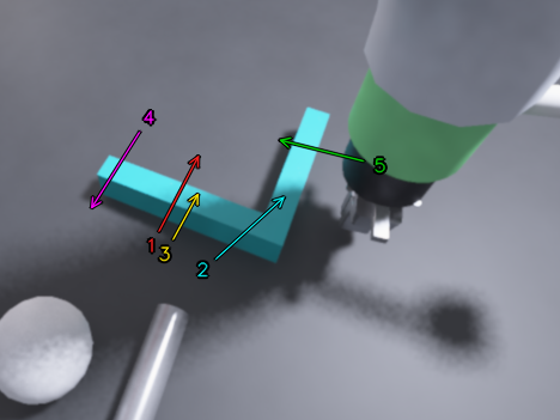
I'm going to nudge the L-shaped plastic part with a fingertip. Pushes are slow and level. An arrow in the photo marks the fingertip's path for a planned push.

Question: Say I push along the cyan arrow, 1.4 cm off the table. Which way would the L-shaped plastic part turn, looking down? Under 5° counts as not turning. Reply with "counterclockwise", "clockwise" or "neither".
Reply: counterclockwise
